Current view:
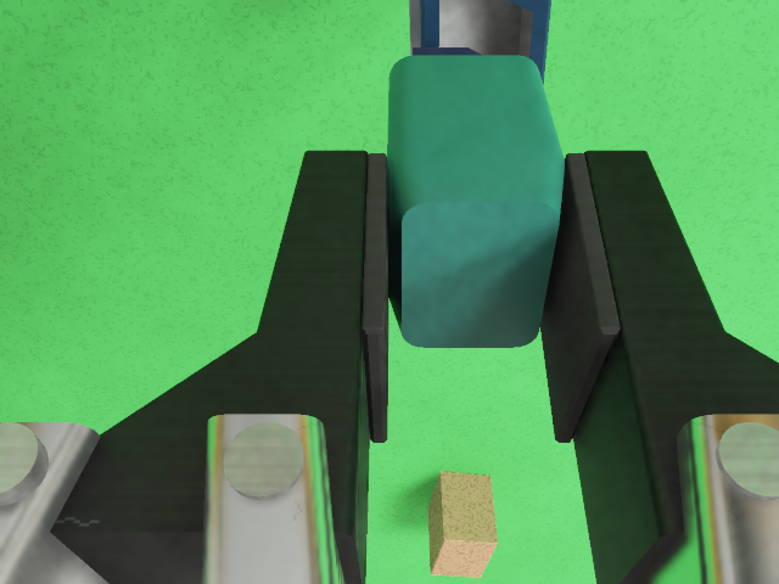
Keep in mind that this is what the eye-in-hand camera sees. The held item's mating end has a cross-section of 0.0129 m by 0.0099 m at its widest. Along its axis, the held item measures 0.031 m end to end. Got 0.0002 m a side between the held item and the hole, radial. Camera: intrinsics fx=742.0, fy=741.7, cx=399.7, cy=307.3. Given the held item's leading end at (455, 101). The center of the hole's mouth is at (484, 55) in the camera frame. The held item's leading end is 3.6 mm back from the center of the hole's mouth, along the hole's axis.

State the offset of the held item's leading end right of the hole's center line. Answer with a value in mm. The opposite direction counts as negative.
-4.1
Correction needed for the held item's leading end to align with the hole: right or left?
Right
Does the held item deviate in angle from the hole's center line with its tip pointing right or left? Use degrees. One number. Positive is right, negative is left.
1
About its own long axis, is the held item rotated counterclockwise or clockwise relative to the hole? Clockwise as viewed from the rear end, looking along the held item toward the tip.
Clockwise
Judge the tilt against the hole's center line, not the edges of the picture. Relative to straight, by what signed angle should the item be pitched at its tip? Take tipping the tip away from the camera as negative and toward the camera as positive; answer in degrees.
-5°
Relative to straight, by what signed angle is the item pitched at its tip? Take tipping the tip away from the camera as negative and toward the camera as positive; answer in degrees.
+5°
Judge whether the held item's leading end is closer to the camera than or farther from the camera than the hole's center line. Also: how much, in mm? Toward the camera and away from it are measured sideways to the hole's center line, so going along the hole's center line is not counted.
3.0 mm farther
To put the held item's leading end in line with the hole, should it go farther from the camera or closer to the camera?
Closer
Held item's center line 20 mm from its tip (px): (466, 206)
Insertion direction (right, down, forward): [0.00, -0.63, 0.77]
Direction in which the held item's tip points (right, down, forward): [0.00, -0.70, 0.72]
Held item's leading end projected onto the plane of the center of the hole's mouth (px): (453, 88)
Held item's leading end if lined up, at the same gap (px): (487, 67)
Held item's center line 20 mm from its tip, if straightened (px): (468, 191)
